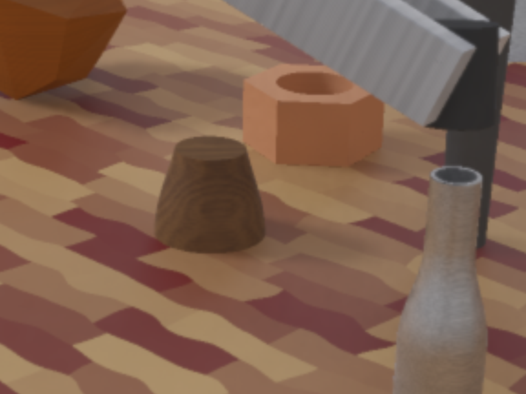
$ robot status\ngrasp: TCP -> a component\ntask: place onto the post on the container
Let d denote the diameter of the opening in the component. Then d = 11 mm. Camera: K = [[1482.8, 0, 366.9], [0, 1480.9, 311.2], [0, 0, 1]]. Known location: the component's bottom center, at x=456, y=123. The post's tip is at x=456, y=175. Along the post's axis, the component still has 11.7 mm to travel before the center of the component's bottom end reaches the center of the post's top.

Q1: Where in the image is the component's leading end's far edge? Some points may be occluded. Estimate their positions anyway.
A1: x=457, y=117
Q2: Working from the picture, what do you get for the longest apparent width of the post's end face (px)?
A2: 52
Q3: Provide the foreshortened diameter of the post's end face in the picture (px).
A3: 18
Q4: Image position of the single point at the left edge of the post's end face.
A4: x=429, y=173
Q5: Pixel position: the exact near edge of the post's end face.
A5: x=455, y=184
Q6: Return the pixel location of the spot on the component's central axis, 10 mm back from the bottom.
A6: x=458, y=71
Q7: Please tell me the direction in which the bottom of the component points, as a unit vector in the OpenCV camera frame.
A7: [-0.01, 0.95, 0.30]
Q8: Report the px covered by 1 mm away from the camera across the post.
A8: 1.8
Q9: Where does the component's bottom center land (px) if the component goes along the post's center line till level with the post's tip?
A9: x=451, y=180
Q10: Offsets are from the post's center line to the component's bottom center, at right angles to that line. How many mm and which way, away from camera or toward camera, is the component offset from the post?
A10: 3 mm toward the camera.
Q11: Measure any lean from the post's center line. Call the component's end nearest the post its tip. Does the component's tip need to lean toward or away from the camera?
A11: It needs to lean away from the camera.
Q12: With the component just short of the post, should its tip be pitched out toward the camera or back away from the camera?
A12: Back away from the camera
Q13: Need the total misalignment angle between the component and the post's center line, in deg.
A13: 9
